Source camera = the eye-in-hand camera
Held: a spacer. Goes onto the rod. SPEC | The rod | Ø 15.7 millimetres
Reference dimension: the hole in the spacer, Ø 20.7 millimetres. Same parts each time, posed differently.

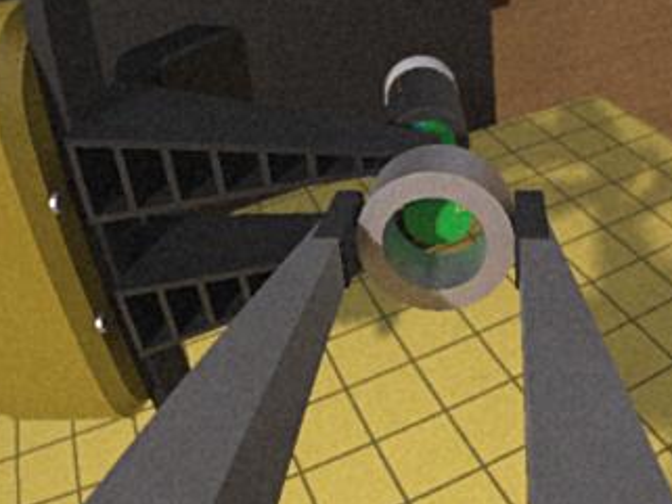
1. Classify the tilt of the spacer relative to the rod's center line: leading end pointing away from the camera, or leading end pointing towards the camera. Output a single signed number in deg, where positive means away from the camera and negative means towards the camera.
6.0
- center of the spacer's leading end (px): (440, 212)
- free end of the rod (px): (438, 216)

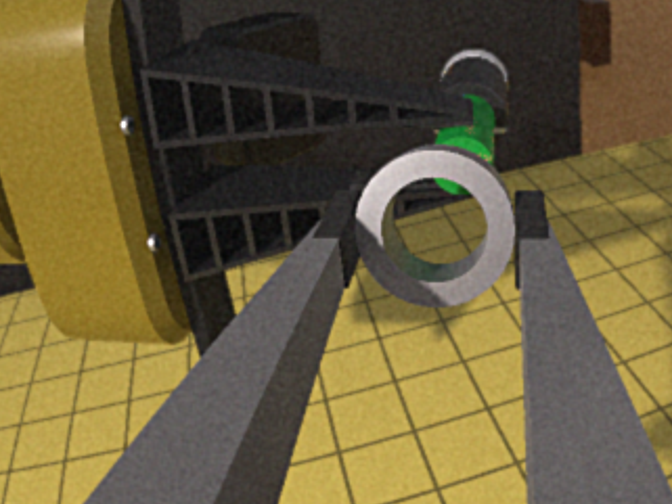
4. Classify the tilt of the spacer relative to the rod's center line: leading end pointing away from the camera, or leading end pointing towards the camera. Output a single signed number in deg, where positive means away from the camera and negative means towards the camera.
15.9
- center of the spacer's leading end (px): (440, 216)
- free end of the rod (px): (461, 166)

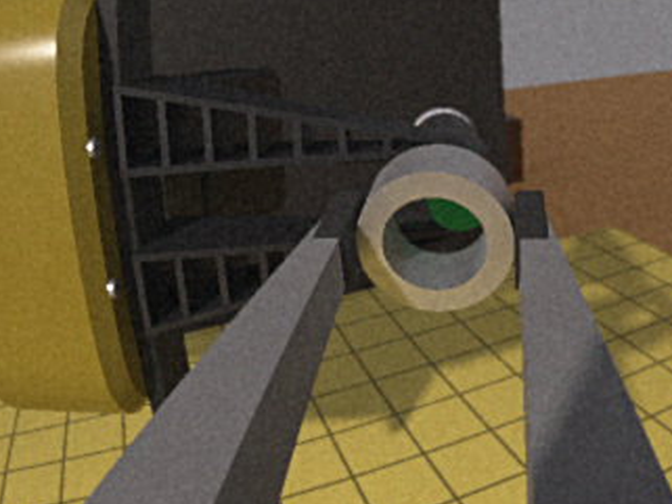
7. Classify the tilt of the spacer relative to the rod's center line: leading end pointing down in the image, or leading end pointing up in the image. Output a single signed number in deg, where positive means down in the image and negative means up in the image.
-10.7
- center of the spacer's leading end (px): (440, 212)
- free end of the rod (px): (460, 199)

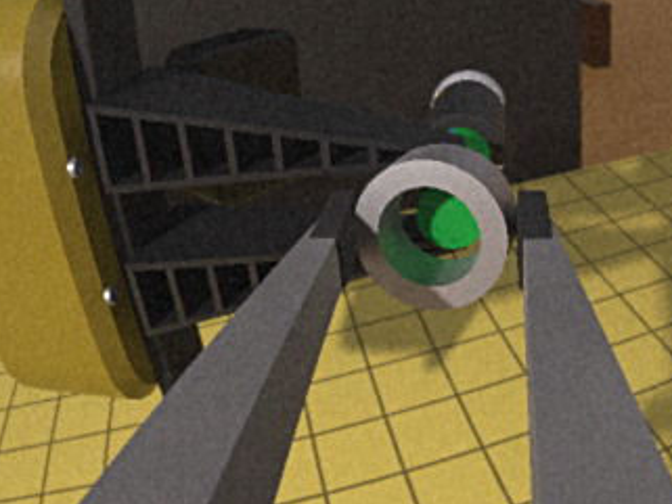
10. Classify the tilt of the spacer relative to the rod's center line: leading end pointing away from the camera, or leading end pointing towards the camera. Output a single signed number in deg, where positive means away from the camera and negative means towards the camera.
6.5
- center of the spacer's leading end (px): (446, 214)
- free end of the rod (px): (451, 217)

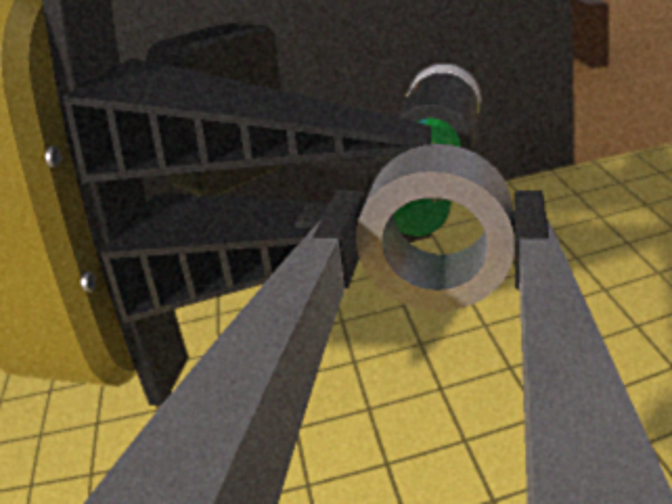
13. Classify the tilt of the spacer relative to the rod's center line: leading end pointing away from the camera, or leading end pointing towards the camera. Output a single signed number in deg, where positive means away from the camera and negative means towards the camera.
0.0
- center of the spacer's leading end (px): (440, 212)
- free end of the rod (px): (415, 204)

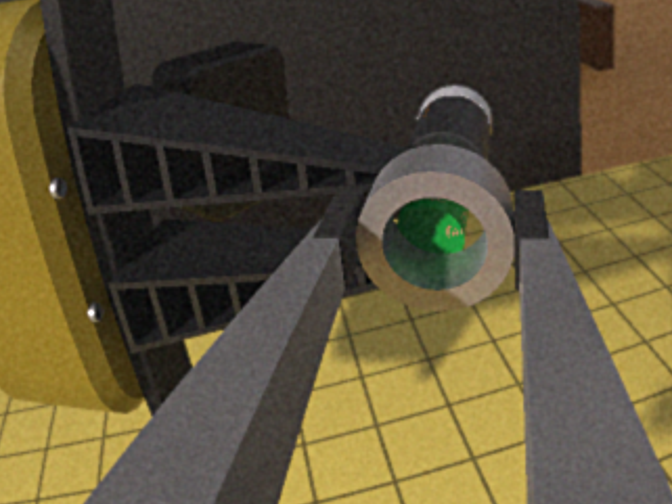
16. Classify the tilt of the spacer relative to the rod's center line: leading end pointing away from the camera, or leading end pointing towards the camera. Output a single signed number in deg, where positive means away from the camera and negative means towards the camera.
0.0
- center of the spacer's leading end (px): (440, 212)
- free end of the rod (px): (428, 239)
